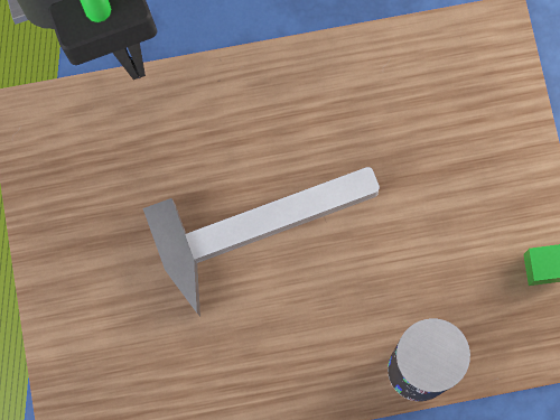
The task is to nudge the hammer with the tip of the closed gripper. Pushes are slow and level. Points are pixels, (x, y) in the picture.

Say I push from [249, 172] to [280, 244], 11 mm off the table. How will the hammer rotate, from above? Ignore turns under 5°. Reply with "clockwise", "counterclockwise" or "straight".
clockwise
